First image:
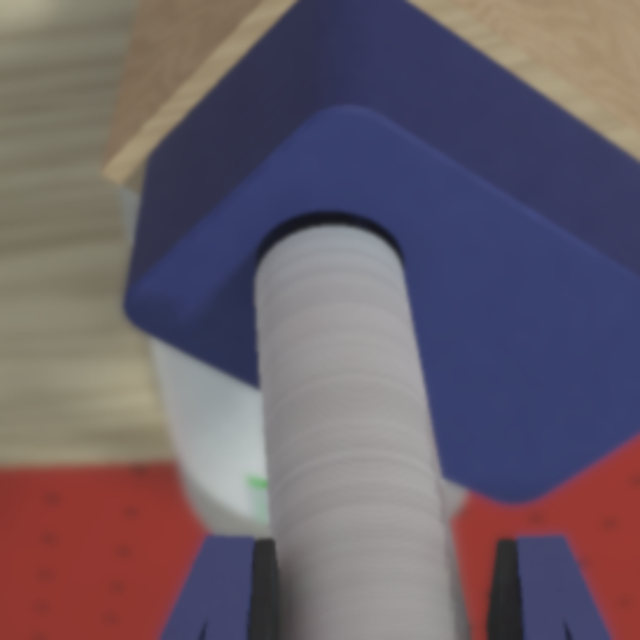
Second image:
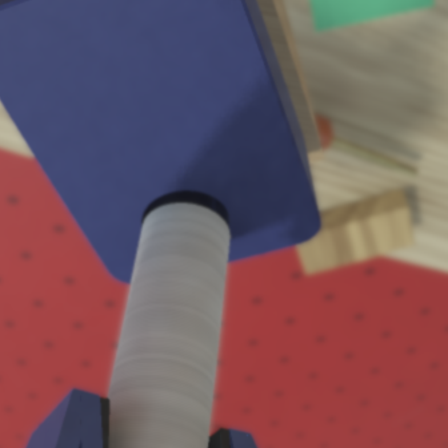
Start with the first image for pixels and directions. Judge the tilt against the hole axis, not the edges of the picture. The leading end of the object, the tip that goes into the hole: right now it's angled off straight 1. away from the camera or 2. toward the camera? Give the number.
1
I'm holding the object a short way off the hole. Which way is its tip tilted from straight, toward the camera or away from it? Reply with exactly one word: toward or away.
away
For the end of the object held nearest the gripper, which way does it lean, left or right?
right
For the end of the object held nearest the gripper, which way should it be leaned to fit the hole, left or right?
left
